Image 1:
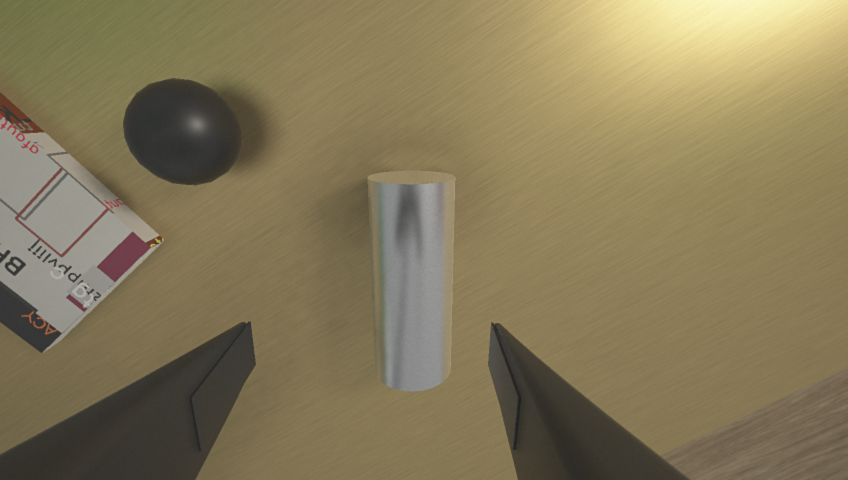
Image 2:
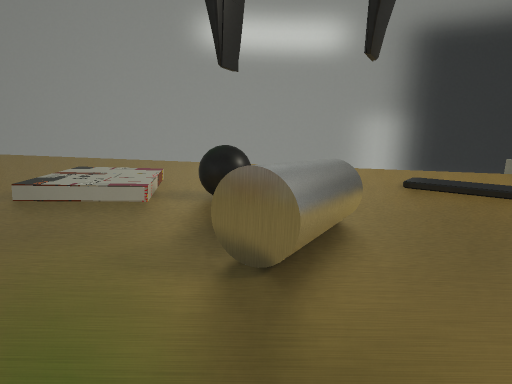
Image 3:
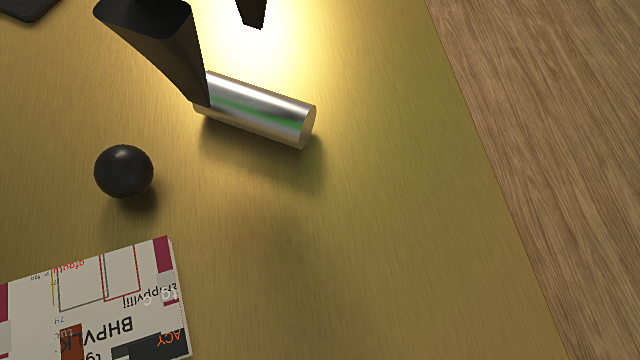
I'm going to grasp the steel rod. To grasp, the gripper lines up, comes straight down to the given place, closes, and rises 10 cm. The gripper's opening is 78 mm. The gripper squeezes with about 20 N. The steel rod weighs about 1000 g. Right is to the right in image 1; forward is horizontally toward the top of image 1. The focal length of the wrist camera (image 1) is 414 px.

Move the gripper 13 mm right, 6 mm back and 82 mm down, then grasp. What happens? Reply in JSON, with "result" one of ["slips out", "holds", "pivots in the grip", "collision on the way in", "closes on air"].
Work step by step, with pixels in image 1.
Open fingertips: (338, 269) and (486, 270)
Their height above the table: 8 mm
Way in: clear.
The fingers overlap it by 32 mm from their tips.
Width at the pads: 40 mm
Once gripped, the pads press on it head-on.
Weight: about 1000 g
Center of mass: (412, 278), 0 mm horizontally from the middle of where it's gripped
The pads can hold that.
Answer: {"result": "holds"}

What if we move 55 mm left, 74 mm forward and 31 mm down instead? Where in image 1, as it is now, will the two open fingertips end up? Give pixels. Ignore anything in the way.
(99, 106) and (327, 110)

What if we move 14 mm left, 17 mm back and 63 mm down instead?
(277, 304) and (437, 305)

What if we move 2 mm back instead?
(254, 348) and (489, 348)
